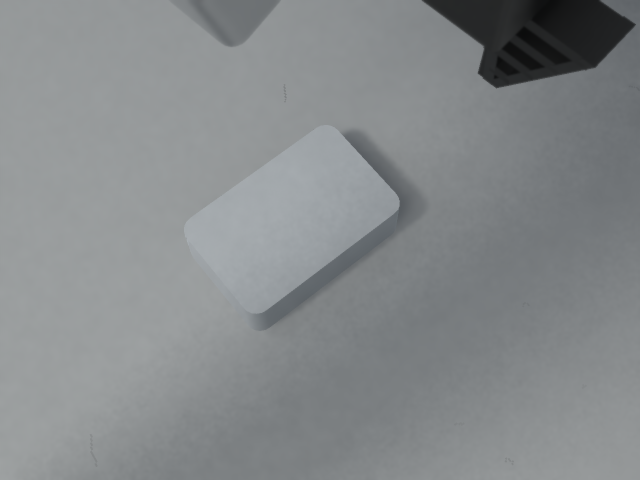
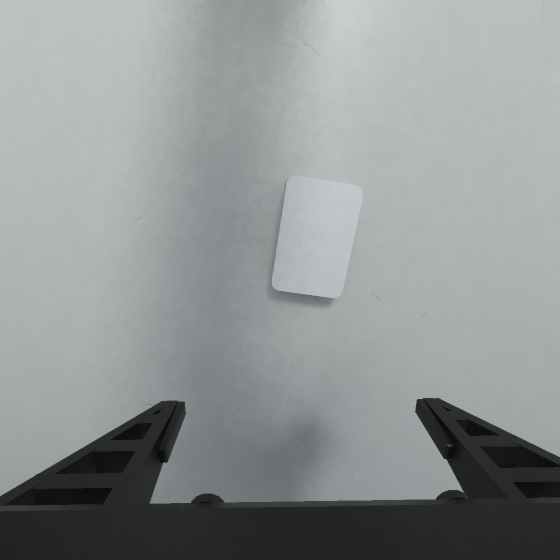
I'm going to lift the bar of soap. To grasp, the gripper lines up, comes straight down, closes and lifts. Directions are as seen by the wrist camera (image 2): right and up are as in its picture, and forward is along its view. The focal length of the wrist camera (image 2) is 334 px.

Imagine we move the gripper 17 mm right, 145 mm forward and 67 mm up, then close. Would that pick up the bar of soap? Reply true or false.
true
